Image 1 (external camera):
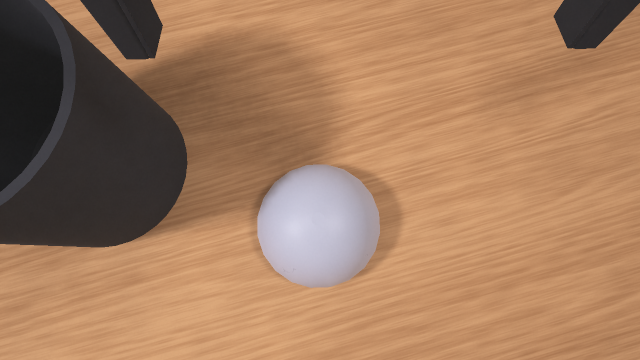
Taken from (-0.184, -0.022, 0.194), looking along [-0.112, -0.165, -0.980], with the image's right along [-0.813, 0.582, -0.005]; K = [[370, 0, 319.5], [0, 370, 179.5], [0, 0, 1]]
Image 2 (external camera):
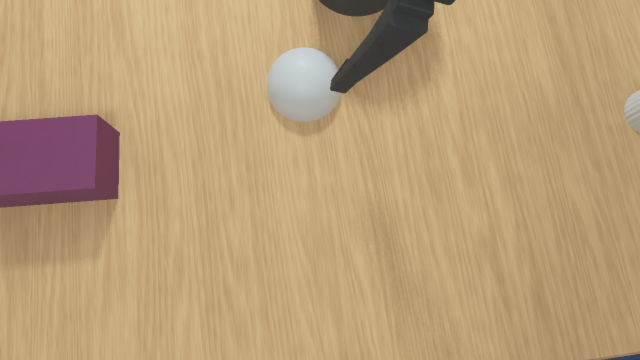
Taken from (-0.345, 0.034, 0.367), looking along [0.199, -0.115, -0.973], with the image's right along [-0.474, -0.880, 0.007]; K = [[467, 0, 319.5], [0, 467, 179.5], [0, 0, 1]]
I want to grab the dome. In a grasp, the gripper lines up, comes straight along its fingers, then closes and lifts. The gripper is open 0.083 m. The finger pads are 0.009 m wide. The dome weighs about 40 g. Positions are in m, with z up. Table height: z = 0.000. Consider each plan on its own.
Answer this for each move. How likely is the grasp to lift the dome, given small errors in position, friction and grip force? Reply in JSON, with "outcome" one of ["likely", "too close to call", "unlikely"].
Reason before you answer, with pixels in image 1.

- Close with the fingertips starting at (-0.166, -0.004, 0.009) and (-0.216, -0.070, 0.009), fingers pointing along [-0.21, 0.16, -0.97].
Open fingertips: (313, 308) and (318, 142)
Their height above the table: 0.009 m
Way in: clear.
The fingers overlap it by 0.023 m from their tips.
Width at the pads: 0.059 m
Once gripped, the pads press on it about 15° from head-on.
Weight: about 40 g
Center of mass: (318, 222)
The pads can hold that.
Answer: {"outcome": "likely"}

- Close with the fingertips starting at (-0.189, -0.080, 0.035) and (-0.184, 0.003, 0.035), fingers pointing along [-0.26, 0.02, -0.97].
Open fingertips: (255, 141) and (356, 306)
Their height above the table: 0.035 m
Way in: clear.
Between the pads: nothing. They close 0.003 m short of it.
Answer: {"outcome": "unlikely"}
